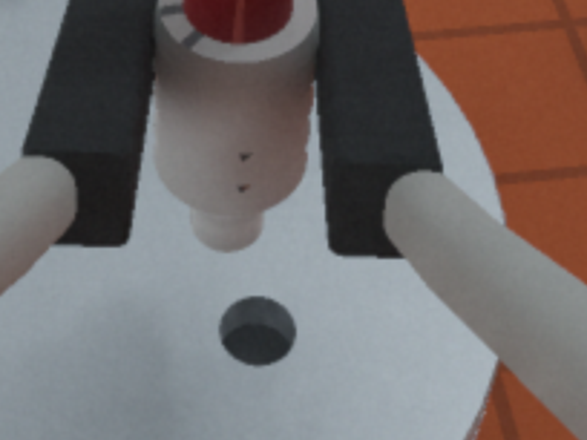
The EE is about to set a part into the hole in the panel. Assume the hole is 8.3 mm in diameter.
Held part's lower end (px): (227, 223)
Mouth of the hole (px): (257, 330)
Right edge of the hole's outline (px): (296, 332)
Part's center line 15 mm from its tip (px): (232, 123)
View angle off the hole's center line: 30 degrees
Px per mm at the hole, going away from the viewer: 8.5
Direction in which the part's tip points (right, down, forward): [-0.03, 0.75, 0.66]
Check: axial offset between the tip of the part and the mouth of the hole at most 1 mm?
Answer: No
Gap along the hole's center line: 18 mm
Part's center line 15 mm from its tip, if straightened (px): (230, 129)
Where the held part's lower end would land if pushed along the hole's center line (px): (223, 316)
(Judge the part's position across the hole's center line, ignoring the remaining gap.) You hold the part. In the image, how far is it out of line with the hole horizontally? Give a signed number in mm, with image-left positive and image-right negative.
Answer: +4 mm
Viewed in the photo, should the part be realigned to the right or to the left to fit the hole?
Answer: Right
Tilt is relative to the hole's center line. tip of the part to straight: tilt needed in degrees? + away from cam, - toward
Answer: +2°
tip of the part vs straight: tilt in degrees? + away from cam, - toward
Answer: -2°
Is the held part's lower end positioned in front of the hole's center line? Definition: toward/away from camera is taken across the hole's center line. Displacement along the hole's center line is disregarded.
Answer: No
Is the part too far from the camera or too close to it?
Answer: Too far from the camera, by 1 mm.
